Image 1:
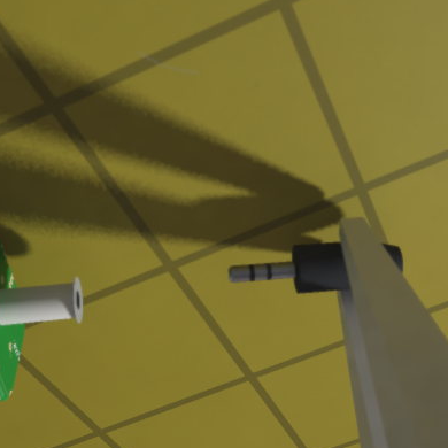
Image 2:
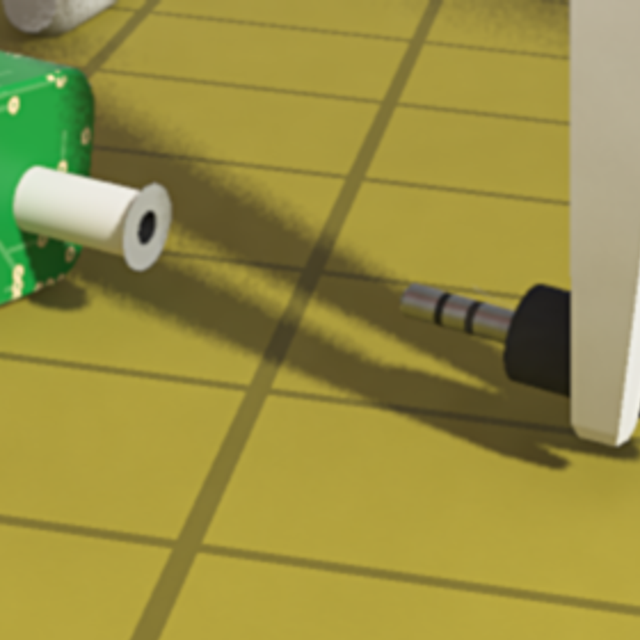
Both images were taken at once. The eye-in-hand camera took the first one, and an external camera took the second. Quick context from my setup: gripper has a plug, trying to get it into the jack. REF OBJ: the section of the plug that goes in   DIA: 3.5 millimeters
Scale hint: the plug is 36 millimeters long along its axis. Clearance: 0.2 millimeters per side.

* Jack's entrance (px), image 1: (77, 299)
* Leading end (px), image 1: (228, 274)
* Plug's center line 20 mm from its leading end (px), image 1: (324, 267)
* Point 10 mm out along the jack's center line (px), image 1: (128, 295)
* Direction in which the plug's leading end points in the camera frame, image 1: [-0.99, 0.07, -0.12]
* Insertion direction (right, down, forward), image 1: [-0.99, 0.08, -0.09]
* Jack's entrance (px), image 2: (146, 227)
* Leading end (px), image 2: (406, 298)
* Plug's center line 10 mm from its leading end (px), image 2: (492, 322)
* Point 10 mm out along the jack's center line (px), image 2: (226, 247)
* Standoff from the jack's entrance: 30.6 mm
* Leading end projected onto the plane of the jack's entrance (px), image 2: (155, 235)
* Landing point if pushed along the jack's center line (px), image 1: (76, 288)
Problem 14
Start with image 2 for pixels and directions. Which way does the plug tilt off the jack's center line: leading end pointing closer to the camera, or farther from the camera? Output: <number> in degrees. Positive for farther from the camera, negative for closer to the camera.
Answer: 2
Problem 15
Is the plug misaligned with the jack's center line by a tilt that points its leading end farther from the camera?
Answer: Yes
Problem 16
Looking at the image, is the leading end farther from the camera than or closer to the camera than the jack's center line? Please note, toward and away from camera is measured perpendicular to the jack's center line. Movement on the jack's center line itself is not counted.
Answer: Farther
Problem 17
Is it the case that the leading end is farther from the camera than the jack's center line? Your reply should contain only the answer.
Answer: Yes
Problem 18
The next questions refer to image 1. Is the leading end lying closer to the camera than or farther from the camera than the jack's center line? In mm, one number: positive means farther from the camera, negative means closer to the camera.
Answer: -0.4
